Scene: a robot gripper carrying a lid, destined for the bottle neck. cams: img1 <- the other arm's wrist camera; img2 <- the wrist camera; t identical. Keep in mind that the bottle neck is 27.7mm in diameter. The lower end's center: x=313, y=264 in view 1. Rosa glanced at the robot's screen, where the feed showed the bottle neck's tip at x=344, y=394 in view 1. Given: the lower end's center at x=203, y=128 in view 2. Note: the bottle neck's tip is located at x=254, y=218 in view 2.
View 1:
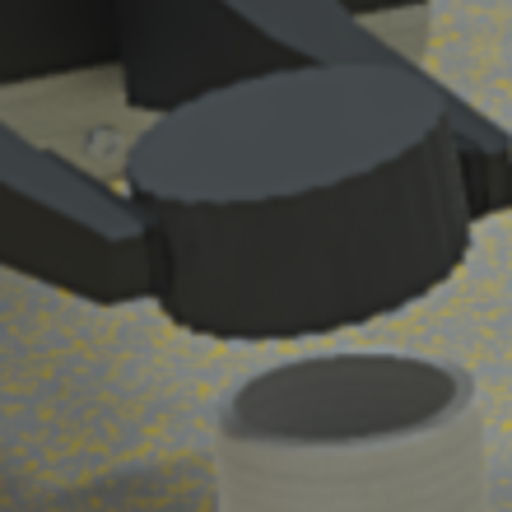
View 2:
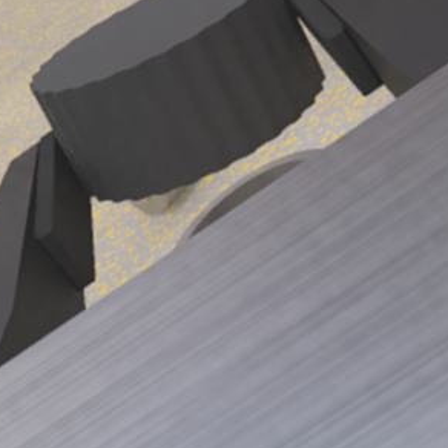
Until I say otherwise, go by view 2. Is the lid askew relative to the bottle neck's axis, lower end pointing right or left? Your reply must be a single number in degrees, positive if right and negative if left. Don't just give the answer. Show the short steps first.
Lower end at x=203, y=128
10 mm back along its center line: x=167, y=57
If it were straight, that would be at x=156, y=64
The difference has a component of 13.1 px right
At about 8.4 px/mm, that's 13.1 / 8.4 = 1.6 mm
Its top leans asin(1.6 / 10) = 9° that way, so its lower end points left
So: -9

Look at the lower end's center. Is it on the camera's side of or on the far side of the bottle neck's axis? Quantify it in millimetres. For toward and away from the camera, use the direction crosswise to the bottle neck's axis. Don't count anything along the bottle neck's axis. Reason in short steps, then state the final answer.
View 2: lower end at x=203, y=128, bottle neck at x=254, y=218
View 1: lower end at x=313, y=264, bottle neck at x=344, y=394
Let g be the gap along the axis, d the offset away from view 2's camera, and s the offset to the right in view 2
s ≈ 1.5 mm
In view 2 it looks 12.2 mm out along the axis: 0.91 g + 0.4 d = 12.2
In view 1 it looks 13.1 mm out along the axis: 0.93 g - 0.32 d - 0.2 s = 13.1
Solving: g = 14.0 mm, d = -1.3 mm
So: 1.3 mm to the camera's side

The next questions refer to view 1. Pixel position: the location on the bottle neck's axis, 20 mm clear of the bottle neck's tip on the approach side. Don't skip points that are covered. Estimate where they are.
x=328, y=206

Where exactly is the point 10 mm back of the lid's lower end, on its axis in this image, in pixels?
x=293, y=173

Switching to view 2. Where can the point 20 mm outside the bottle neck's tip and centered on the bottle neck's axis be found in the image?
x=163, y=95

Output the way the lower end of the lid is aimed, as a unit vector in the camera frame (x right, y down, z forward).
[0.44, 0.86, 0.24]

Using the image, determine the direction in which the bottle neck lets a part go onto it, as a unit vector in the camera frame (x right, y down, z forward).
[0.57, 0.78, 0.25]

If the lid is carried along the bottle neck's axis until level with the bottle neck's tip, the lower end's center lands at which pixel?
x=266, y=214

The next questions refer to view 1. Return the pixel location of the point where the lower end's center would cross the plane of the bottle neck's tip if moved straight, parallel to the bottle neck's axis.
x=325, y=394

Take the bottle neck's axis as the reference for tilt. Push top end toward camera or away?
away

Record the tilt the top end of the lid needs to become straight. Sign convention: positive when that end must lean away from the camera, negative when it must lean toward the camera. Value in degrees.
5°
